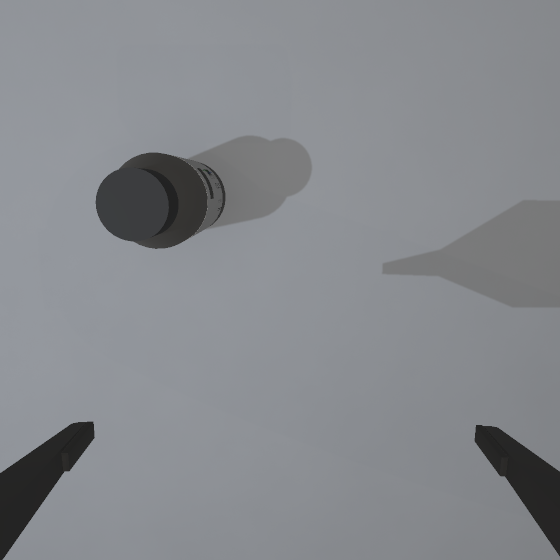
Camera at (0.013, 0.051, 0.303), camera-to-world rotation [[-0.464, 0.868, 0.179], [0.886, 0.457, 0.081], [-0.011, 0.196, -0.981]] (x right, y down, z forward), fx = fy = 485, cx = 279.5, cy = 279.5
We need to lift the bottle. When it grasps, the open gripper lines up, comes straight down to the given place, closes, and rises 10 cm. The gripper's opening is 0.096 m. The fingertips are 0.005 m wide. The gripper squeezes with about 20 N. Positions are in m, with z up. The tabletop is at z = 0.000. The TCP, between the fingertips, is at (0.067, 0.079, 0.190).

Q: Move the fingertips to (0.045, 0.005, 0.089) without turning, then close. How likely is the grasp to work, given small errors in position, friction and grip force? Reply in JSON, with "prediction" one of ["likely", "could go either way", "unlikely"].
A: {"prediction": "likely"}

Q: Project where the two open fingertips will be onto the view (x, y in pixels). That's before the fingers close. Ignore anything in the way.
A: (48, 200) and (268, 201)

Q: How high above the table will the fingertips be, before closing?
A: 0.089 m
